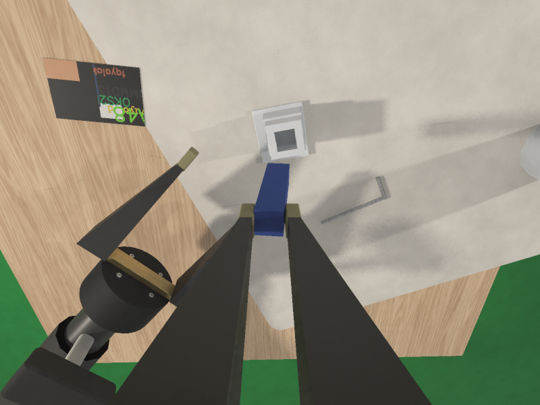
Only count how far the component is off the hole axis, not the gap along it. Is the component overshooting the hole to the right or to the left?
left
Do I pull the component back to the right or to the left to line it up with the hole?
right
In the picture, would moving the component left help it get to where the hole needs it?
No
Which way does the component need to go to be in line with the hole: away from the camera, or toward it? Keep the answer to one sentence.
It needs to go toward the camera.
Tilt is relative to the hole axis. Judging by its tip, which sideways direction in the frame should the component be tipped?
Left
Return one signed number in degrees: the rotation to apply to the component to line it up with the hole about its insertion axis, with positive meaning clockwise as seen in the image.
-10.3
